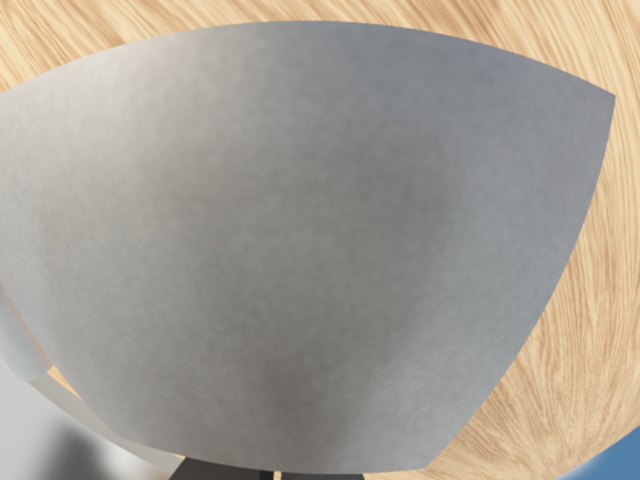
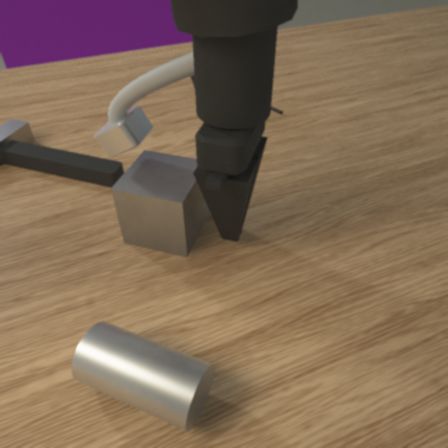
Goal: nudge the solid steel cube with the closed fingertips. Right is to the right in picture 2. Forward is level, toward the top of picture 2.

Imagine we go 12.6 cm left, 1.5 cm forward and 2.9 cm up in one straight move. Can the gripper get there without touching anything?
No.
